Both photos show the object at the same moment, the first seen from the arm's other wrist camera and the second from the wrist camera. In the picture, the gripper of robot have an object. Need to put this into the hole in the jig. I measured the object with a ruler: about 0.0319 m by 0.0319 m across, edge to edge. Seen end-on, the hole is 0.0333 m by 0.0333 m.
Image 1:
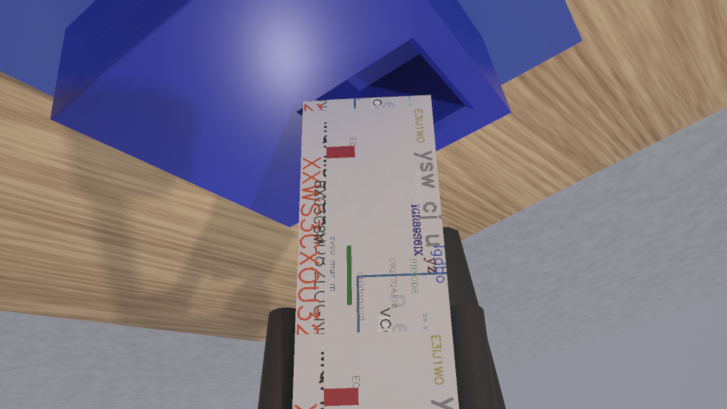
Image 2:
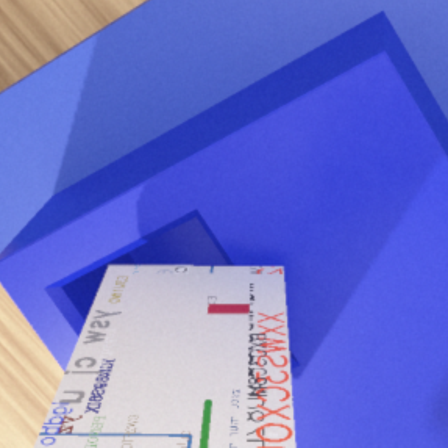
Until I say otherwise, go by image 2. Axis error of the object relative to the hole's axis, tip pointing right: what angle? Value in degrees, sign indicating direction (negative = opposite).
-6
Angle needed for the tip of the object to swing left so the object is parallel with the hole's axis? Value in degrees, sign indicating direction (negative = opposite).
-6
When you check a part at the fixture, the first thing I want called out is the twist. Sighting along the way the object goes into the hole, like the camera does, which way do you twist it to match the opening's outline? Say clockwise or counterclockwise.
counterclockwise
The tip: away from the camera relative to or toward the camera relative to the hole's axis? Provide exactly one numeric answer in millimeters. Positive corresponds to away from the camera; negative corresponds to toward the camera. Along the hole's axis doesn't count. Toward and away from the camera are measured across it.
-3.0
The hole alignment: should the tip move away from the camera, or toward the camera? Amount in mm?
3.0 mm away
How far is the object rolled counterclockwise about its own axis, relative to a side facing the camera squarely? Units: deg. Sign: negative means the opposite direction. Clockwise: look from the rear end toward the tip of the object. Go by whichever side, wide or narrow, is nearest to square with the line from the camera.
8
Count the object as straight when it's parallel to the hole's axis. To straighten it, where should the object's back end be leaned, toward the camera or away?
It should be leaned away from the camera.
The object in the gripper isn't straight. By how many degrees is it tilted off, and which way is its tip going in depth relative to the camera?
7°, tip away from the camera
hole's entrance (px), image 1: (389, 111)
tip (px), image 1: (369, 132)
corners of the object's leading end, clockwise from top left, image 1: (303, 100), (430, 94), (424, 159), (319, 164)
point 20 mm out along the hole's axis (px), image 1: (403, 169)
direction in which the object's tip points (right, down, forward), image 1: [-0.03, -0.91, 0.42]
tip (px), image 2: (197, 344)
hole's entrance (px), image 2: (170, 326)
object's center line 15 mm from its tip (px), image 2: (190, 393)
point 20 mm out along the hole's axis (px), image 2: (140, 395)
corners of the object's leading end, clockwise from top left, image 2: (109, 264), (283, 265), (282, 420), (116, 419)
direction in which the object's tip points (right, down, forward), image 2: [0.02, -0.21, 0.98]
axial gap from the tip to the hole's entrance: 5.7 mm
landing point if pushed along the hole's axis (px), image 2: (204, 326)
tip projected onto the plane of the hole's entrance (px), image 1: (366, 117)
